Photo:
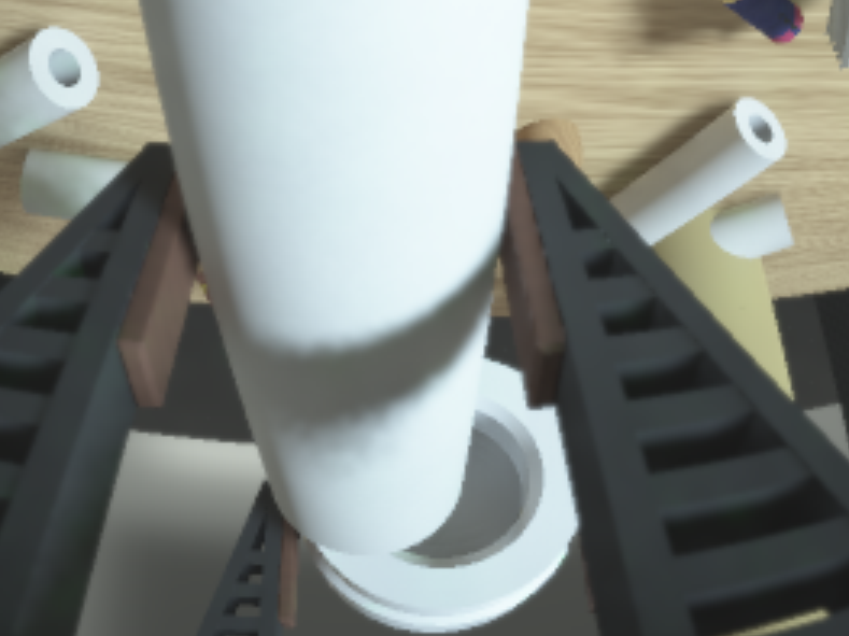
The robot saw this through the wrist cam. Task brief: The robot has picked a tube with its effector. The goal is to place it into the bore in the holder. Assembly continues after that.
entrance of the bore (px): [443, 476]
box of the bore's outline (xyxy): [355, 400, 531, 556]
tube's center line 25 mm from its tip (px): [360, 397]
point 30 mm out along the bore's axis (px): [454, 419]
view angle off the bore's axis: 15°
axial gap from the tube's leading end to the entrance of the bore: 1.25 cm
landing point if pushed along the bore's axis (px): [368, 490]
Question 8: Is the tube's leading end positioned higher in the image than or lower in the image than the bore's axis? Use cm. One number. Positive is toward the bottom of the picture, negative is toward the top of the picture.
+0.23
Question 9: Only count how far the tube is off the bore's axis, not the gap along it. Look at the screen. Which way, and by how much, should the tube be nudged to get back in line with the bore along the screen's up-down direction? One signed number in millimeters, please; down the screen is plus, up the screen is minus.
-2.3 mm
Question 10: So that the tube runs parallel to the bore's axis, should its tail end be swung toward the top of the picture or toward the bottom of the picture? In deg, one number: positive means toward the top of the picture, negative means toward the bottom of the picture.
-7
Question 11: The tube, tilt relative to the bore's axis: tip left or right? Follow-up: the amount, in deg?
0°
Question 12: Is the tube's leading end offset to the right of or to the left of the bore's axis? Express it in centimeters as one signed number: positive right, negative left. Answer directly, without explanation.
-1.18
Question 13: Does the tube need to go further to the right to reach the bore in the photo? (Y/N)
Y
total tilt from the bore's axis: 7°
